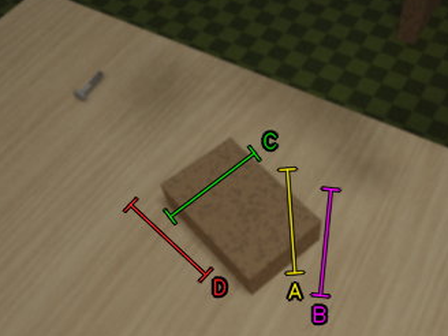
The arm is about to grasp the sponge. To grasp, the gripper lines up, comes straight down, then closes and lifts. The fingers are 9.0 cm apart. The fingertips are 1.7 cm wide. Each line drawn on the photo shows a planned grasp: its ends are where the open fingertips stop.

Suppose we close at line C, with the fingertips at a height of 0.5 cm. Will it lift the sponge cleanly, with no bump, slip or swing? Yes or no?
Yes
